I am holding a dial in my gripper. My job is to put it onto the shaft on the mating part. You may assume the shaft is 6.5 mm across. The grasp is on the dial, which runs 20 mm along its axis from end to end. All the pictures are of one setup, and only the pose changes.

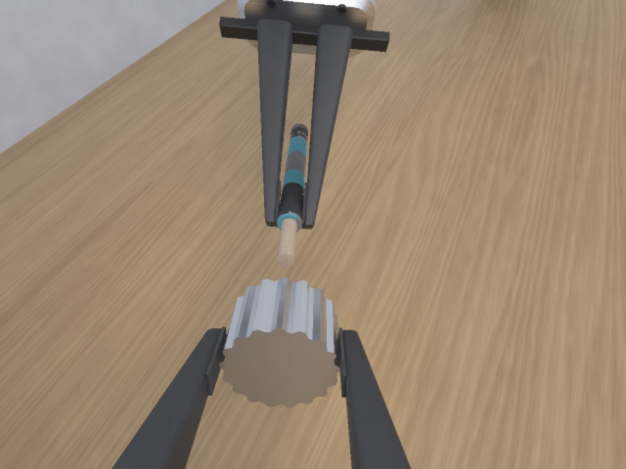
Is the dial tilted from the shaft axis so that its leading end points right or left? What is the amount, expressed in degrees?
0 deg
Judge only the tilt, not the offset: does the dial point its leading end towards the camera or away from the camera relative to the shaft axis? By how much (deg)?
3 deg away
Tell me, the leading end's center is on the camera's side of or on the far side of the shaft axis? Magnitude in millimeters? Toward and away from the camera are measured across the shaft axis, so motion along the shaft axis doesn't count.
0.4 mm to the camera's side
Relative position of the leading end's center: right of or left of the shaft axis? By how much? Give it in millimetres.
1.8 mm right
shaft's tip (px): [285, 260]

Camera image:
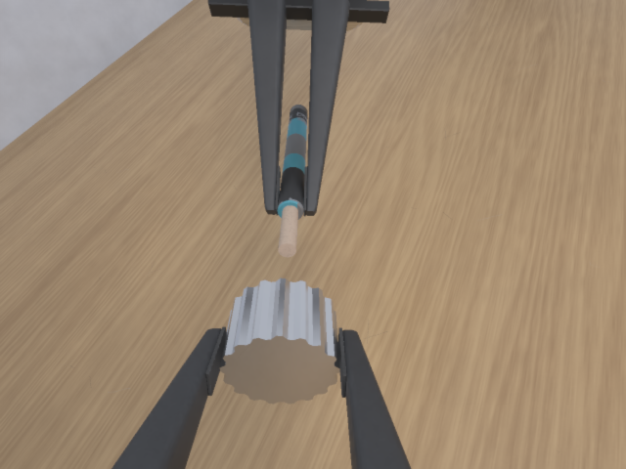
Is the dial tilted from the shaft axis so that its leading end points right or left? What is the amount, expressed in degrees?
1 deg left
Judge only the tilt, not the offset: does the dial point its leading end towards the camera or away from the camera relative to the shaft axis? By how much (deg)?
0 deg
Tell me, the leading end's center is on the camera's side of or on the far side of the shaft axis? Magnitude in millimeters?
4.7 mm to the far side
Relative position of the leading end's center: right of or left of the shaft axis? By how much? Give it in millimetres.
0.6 mm right
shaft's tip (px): [287, 250]

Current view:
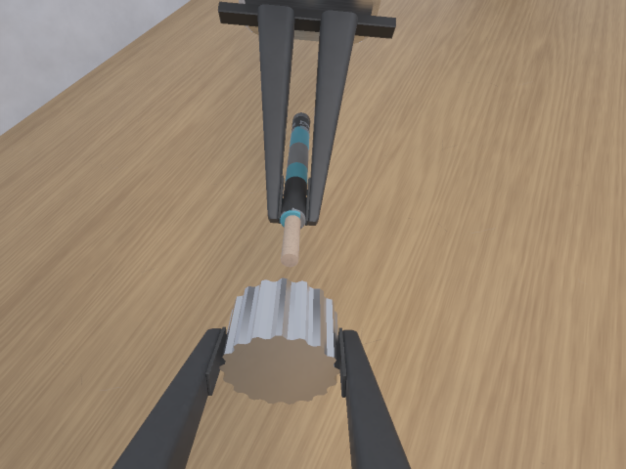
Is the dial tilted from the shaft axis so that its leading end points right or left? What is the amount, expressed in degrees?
0 deg
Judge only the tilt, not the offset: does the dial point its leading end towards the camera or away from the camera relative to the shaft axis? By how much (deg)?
0 deg
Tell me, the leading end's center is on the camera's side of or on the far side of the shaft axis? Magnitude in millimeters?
0.0 mm
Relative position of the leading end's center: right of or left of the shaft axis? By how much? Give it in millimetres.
0.0 mm
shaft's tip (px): [289, 260]

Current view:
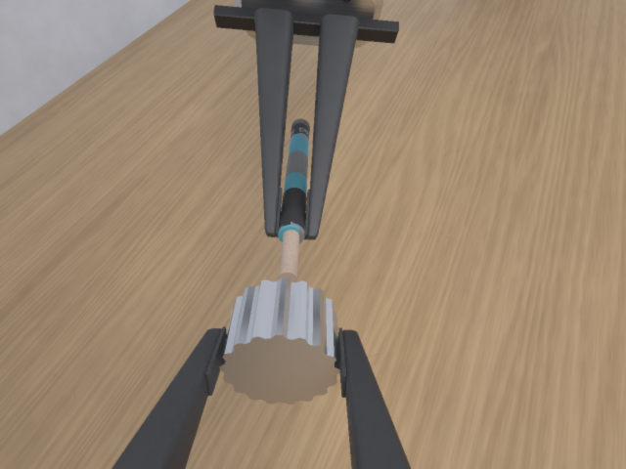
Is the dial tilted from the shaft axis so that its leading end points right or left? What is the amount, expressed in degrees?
0 deg
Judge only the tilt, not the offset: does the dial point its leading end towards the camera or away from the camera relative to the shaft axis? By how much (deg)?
0 deg
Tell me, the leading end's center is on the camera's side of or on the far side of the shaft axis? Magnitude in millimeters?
0.0 mm
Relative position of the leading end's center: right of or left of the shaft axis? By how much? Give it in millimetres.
0.1 mm right
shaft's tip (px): [287, 279]

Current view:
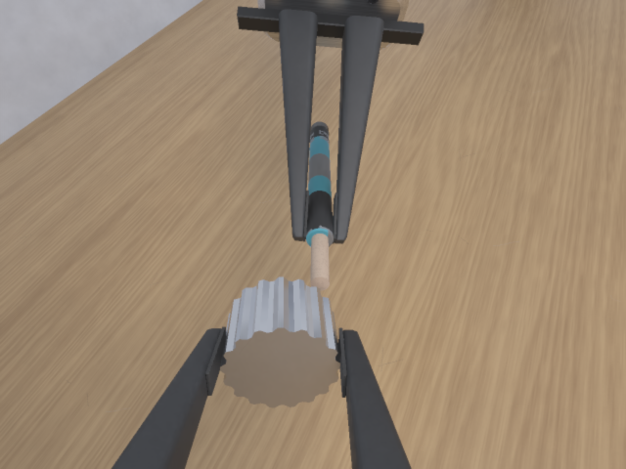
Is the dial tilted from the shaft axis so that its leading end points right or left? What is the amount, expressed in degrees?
4 deg left
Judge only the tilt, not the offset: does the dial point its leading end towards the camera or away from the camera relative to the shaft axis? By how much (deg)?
5 deg away
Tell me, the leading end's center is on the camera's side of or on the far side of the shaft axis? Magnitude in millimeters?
2.7 mm to the far side
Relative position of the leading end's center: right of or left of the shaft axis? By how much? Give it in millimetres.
11.8 mm left
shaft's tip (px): [319, 283]
